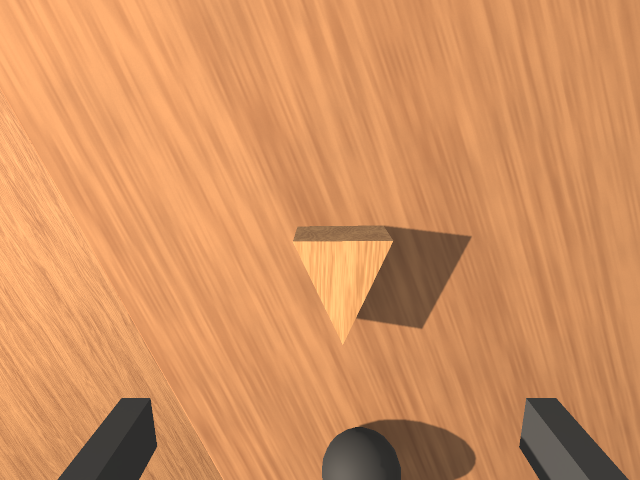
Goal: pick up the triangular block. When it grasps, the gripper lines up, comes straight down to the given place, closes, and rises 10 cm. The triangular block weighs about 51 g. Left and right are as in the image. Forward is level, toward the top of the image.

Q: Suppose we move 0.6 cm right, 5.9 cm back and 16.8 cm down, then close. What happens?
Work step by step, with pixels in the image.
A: Open fingertips: (273, 323) and (401, 323)
Their height above the table: 1.3 cm
Way in: clear.
The fingers overlap it by 2.8 cm from their tips.
Width at the pads: 0.5 cm
Once gripped, the pads press on it about 25° from head-on.
Weight: about 51 g
Center of mass: (341, 266), 4.2 cm horizontally from the middle of where it's gripped
The pads can hold that.
Answer: It's held firmly, and lifts cleanly.

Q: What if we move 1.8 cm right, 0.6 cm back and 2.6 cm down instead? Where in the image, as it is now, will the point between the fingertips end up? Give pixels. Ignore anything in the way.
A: (389, 378)

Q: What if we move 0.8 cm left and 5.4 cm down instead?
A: (311, 321)
